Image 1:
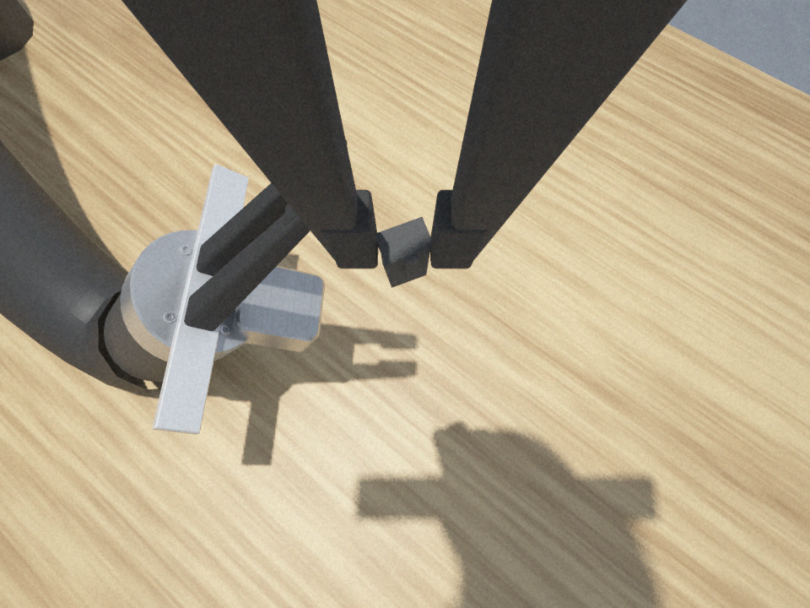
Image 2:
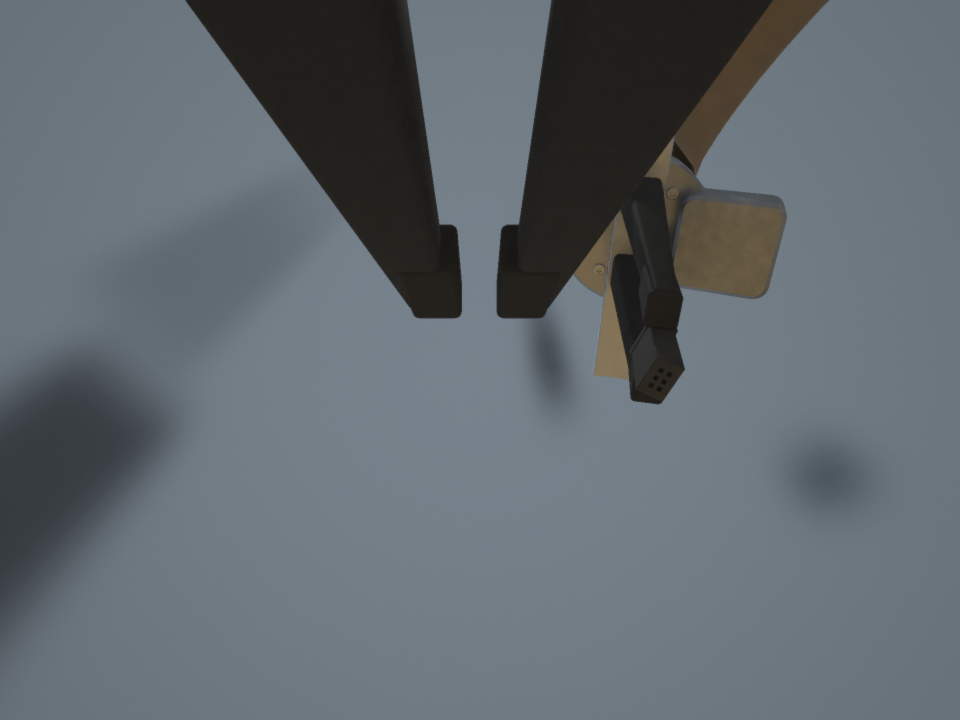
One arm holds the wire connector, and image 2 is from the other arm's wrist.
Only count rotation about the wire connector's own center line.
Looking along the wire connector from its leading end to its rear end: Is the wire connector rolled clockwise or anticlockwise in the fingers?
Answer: clockwise
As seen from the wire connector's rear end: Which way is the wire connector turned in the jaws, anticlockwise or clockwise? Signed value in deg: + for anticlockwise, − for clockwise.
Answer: 21
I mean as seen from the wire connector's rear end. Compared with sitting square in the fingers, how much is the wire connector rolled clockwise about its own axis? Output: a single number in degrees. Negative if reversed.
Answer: -21
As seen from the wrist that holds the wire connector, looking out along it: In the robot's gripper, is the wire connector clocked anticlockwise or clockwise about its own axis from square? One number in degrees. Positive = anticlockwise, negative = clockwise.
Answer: 21
